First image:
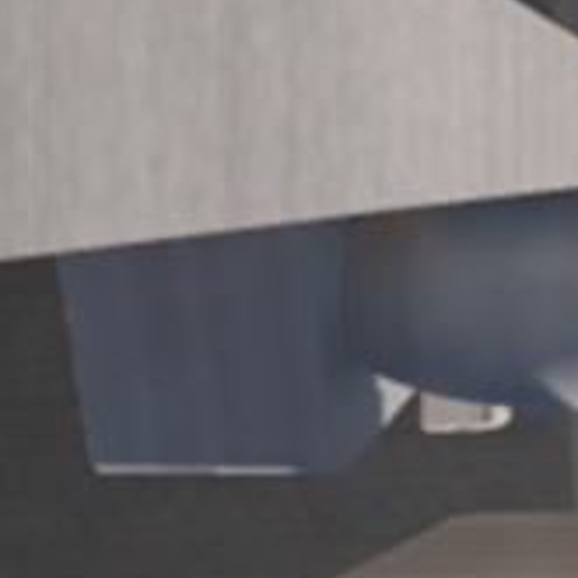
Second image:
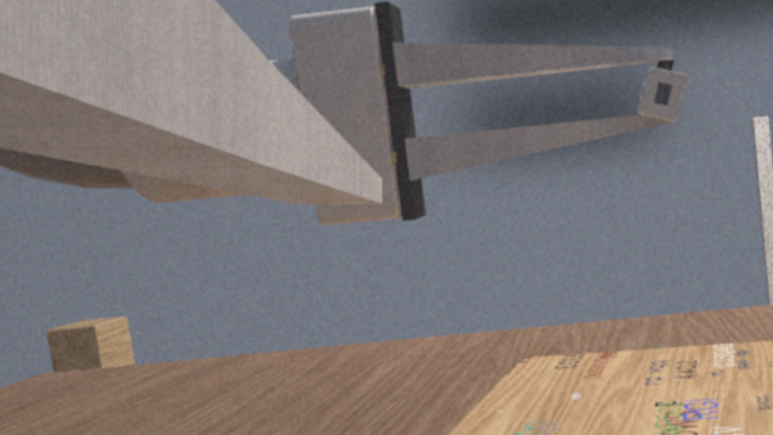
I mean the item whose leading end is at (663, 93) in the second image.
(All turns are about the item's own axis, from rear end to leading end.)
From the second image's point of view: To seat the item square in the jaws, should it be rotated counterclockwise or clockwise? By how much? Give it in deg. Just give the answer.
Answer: 17.7° counterclockwise
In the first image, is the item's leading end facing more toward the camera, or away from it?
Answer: away
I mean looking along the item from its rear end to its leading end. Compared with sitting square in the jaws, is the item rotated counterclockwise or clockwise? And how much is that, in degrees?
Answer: 17.7° counterclockwise
